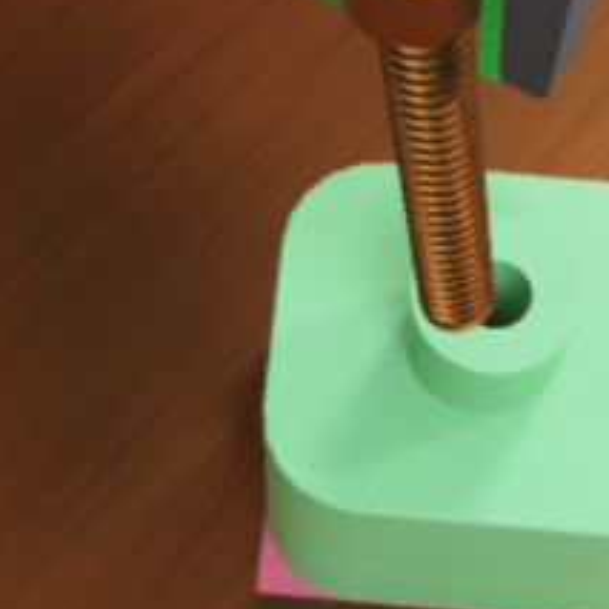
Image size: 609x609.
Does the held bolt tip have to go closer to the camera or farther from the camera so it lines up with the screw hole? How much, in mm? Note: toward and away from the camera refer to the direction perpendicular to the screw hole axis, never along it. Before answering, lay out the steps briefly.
Tip at (457, 301), screw hole at (495, 294)
Gap along the axis ≈ 12.5 mm
Pushed straight in, it lands at (447, 351)
Its miss has a component of 66.0 px closer to the camera
Scale that way ≈ 8.38 px/mm
Offset = 66.0 / 8.38 = 7.9 mm
Answer: farther, 7.9 mm
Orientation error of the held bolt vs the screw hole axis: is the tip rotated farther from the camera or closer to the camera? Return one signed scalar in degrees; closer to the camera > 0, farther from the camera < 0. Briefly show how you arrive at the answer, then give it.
Tip at (457, 301)
30 mm back along its center line: (435, 115)
If it were straight, that would be at (488, 148)
The difference has a component of 24.6 px farther from the camera
At about 10.36 px/mm, that's 24.6 / 10.36 = 2.4 mm
Its tail end leans asin(2.4 / 30) = 5° that way, so its tip points closer to the camera
Answer: +5
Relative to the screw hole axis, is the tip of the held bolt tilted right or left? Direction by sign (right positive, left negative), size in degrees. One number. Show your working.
Tip at (457, 301)
30 mm back along its center line: (435, 115)
If it were straight, that would be at (488, 148)
The difference has a component of 59.2 px left
At about 11.51 px/mm, that's 59.2 / 11.51 = 5.1 mm
Its tail end leans asin(5.1 / 30) = 10° that way, so its tip points right
Answer: +10
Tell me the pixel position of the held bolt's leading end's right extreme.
(494, 305)
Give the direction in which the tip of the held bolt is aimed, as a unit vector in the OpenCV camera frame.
[0.16, 0.34, 0.93]
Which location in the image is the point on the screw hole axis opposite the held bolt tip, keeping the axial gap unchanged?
(508, 240)
